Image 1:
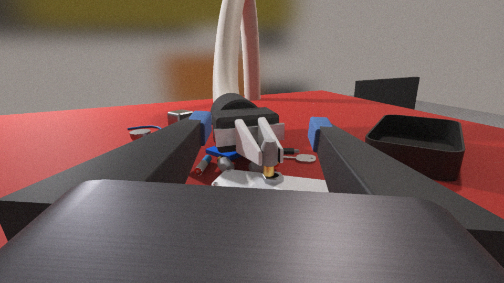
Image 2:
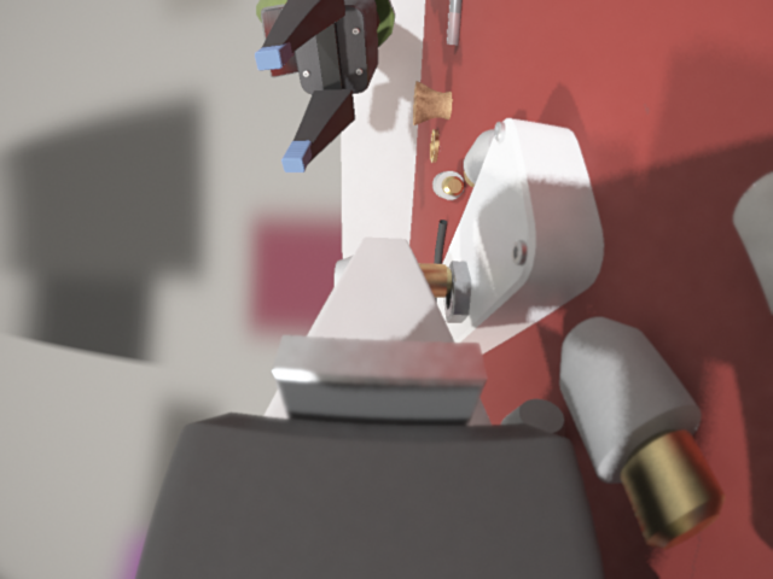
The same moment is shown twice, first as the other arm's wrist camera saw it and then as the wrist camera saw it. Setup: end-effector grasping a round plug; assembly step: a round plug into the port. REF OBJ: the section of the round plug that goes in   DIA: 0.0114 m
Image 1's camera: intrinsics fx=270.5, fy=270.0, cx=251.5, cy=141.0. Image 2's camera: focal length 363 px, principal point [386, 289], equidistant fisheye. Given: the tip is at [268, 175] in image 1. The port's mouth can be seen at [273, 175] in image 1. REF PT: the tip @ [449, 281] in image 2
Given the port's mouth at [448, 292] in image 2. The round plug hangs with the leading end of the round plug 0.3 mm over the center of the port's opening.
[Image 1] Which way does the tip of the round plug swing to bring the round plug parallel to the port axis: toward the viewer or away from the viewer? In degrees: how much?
1° toward
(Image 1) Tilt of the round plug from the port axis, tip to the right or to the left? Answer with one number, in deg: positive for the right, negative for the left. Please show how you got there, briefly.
Tip at [268, 175]
30 mm back along its center line: [269, 148]
If it were straight, that would be at [268, 147]
The difference has a component of 1.1 px to the right
At about 1.02 px/mm, that's 1.1 / 1.02 = 1.1 mm
Its back end leans asin(1.1 / 30) = 2° that way, so its tip points to the left
So: -2
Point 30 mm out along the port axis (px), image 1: [273, 147]
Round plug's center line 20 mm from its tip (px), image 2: [390, 279]
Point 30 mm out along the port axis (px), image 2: [362, 288]
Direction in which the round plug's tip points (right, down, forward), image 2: [1.00, 0.03, -0.03]
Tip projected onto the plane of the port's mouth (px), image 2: [450, 281]
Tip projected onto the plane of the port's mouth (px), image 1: [268, 175]
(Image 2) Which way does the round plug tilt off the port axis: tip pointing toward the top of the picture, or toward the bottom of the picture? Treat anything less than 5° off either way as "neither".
neither
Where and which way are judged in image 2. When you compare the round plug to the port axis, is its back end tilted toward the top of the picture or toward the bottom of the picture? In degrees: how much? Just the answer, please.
0°
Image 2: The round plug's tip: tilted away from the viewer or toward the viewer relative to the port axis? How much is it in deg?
2° toward
